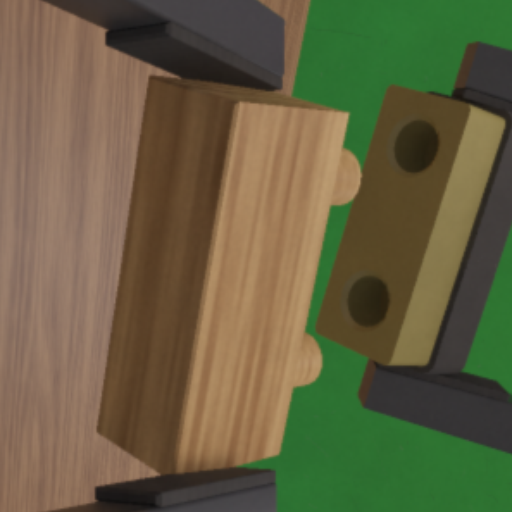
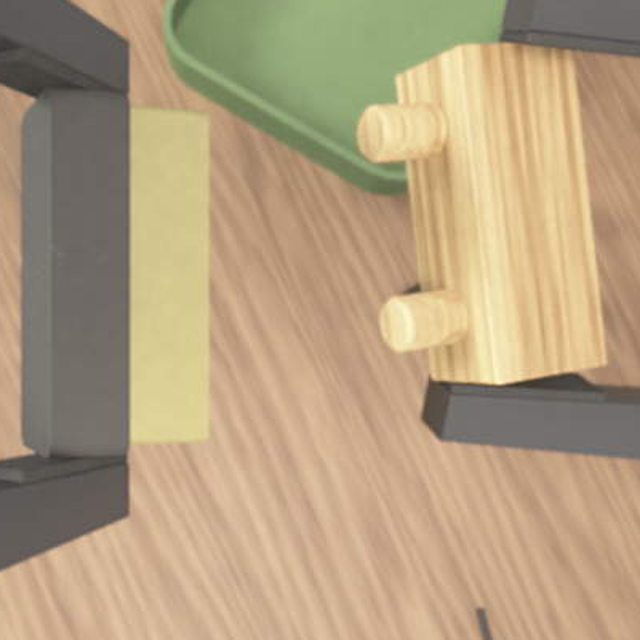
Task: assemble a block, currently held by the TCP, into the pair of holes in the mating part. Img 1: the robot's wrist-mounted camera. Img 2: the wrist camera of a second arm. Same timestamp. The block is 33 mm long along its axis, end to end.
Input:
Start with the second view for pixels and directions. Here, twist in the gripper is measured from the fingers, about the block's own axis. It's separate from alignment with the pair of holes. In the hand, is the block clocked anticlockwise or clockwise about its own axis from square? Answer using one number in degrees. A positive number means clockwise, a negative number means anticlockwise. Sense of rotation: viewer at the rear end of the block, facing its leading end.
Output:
20

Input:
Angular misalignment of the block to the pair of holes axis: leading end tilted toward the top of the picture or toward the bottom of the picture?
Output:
down

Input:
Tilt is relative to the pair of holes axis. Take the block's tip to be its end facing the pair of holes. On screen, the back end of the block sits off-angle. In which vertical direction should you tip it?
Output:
Down

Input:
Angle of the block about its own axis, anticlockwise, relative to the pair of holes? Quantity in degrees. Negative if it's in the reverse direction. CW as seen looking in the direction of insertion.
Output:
0

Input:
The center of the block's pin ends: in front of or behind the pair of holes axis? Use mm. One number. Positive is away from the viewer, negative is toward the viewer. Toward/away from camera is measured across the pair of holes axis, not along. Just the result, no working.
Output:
-10

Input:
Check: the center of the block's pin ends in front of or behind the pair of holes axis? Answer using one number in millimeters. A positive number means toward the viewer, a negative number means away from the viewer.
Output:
10
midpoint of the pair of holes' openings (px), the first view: (388, 224)
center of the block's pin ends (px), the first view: (322, 269)
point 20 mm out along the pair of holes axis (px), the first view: (320, 210)
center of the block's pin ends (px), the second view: (381, 230)
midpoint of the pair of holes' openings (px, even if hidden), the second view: (185, 280)
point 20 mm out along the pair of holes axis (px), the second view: (299, 283)
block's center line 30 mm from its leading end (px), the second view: (537, 212)
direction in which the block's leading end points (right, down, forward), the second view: [-0.94, 0.14, -0.32]
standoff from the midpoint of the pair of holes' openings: 29 mm
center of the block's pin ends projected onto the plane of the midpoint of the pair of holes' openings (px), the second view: (211, 222)
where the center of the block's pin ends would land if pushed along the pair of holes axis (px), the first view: (422, 282)

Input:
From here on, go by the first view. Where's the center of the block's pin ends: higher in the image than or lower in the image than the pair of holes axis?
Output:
lower

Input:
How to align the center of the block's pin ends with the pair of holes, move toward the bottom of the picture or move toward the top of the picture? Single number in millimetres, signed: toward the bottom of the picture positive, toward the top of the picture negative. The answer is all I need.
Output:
-9
